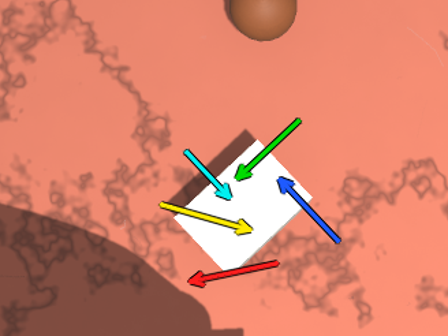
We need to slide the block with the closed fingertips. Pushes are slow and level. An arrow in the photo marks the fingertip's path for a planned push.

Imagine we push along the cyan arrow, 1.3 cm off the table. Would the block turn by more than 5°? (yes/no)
no
